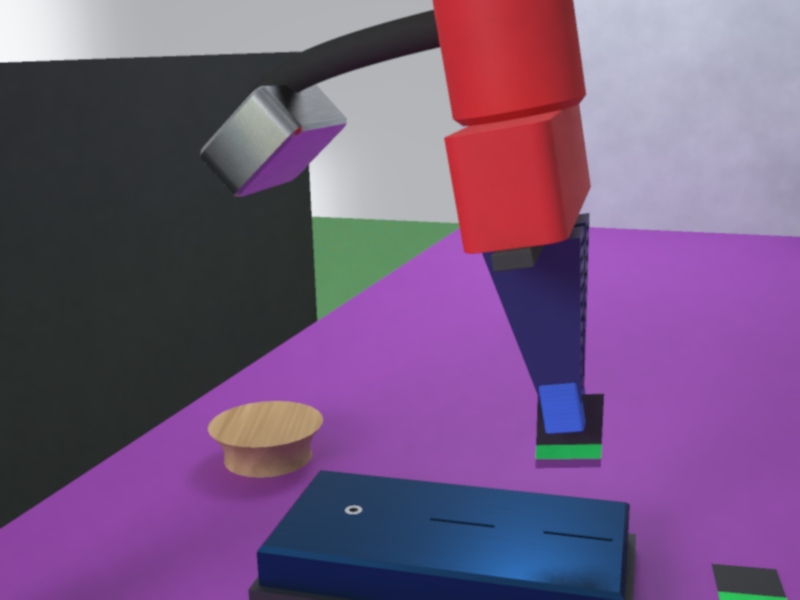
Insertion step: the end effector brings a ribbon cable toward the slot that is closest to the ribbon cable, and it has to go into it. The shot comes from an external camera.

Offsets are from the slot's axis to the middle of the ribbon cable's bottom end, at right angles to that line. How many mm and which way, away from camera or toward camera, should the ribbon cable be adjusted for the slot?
3 mm toward the camera.
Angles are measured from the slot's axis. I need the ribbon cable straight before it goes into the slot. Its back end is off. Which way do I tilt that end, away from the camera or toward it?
Toward the camera.
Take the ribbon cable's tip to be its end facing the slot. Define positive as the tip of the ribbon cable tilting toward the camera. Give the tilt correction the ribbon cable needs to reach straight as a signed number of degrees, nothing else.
-3
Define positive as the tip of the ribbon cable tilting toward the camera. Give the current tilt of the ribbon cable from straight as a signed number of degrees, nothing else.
3
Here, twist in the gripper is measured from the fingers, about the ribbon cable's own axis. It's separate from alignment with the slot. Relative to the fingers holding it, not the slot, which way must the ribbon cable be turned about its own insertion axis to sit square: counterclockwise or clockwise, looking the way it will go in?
Clockwise
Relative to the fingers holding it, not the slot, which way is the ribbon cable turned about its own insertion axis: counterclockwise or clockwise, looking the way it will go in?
Counterclockwise
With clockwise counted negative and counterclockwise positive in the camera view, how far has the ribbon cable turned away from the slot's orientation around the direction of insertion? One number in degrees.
+16°
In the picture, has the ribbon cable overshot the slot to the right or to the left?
It has overshot to the left.
